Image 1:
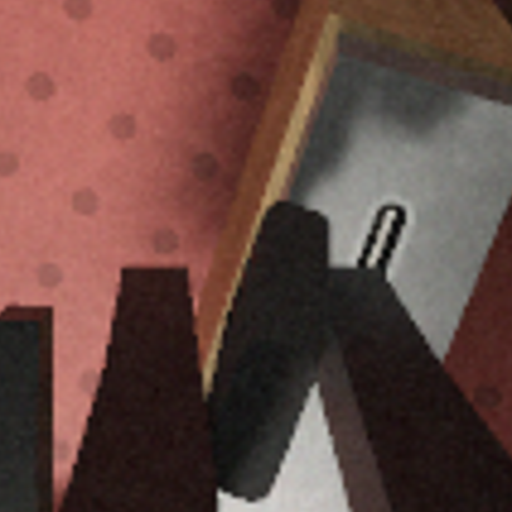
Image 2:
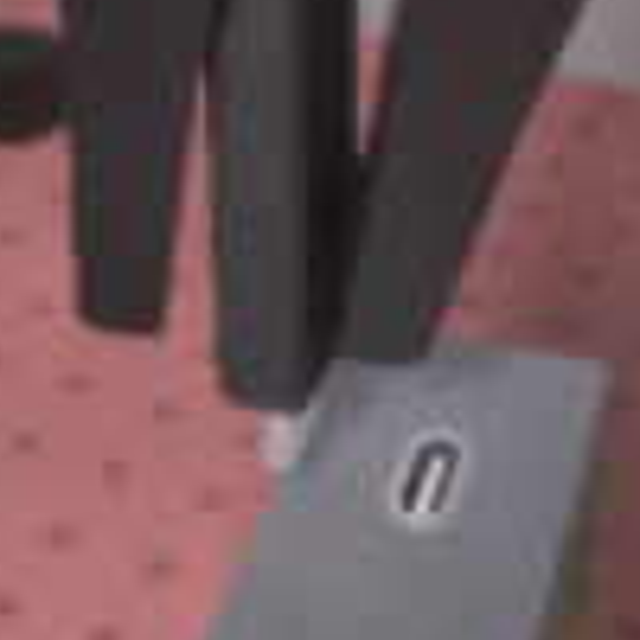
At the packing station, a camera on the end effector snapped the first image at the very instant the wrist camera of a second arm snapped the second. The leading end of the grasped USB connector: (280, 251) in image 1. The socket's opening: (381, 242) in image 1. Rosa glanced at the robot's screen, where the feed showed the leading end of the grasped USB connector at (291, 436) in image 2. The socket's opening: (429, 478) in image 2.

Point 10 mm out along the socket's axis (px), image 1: (385, 278)
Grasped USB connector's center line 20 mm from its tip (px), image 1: (270, 325)
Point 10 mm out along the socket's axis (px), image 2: (435, 363)
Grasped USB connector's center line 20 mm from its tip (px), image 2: (286, 186)
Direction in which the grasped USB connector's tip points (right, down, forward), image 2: [0.02, 0.84, 0.54]
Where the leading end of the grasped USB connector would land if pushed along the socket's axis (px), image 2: (291, 478)
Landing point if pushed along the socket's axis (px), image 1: (281, 238)

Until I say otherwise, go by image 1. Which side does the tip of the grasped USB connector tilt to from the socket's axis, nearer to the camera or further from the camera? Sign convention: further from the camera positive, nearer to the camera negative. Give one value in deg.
+1.4

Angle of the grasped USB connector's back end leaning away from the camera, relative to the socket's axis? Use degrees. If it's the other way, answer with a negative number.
-1.4

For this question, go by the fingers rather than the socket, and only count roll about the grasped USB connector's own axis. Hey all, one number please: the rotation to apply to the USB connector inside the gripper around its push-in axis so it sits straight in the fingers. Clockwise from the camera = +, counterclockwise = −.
-17.2°

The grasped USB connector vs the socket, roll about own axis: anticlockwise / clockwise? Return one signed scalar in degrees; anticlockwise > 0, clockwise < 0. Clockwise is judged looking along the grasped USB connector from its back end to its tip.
-0.7

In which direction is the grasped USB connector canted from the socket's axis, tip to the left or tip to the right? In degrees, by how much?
0.9° right

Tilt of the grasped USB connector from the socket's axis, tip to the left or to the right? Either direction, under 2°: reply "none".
none

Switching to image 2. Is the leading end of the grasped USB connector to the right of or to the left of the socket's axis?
Left

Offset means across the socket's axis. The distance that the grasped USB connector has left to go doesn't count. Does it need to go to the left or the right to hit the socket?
right
